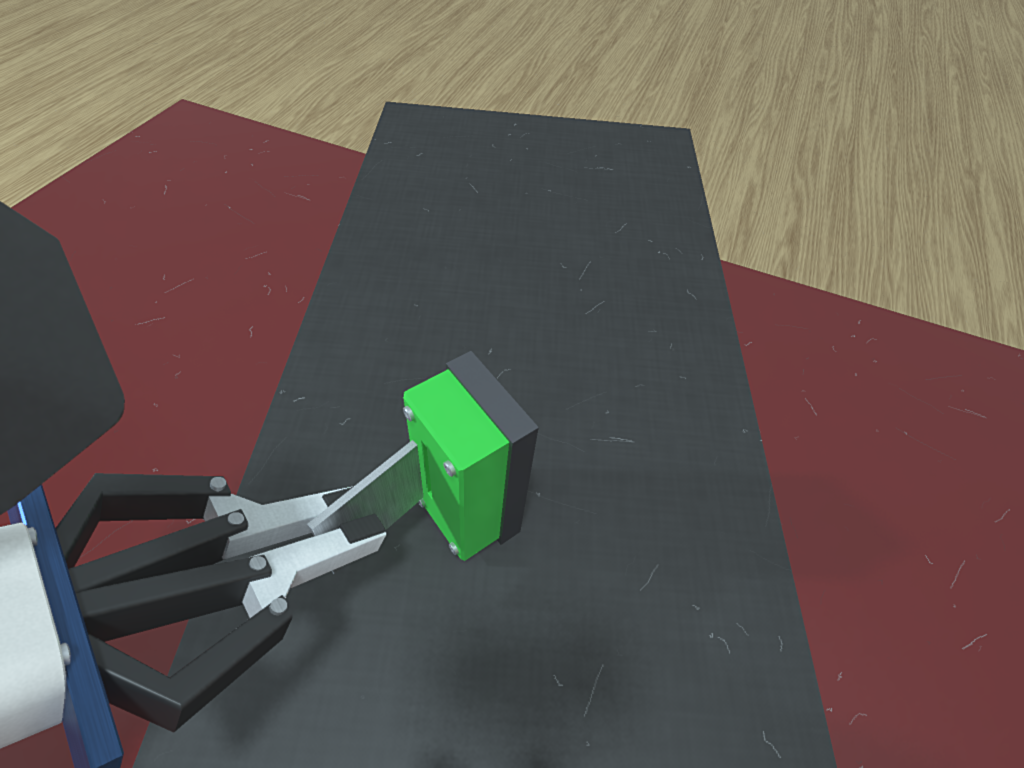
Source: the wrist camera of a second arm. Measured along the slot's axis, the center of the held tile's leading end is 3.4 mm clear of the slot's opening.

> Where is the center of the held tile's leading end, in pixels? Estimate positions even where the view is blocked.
(418, 470)

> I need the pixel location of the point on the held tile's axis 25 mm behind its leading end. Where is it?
(367, 513)

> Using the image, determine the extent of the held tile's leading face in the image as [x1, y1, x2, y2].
[412, 439, 424, 496]

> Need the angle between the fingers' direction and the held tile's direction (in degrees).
30 deg

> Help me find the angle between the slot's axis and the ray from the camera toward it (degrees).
78 deg

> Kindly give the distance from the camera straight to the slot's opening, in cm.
23.8 cm

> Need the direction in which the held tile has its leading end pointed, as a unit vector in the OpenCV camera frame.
[0.68, -0.56, 0.48]

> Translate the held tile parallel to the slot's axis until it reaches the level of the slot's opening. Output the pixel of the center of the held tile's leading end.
(426, 465)

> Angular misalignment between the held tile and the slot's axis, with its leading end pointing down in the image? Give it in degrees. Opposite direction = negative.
-10

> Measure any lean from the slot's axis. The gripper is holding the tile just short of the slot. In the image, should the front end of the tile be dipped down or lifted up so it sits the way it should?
down

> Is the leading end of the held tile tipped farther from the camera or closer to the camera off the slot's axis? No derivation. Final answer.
Farther

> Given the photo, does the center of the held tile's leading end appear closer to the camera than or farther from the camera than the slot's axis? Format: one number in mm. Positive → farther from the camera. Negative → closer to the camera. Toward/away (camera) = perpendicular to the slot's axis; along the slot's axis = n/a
-4.1

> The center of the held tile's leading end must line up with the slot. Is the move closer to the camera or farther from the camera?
Farther

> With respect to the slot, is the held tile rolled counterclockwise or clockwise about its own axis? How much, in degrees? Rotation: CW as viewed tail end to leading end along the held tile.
0 deg
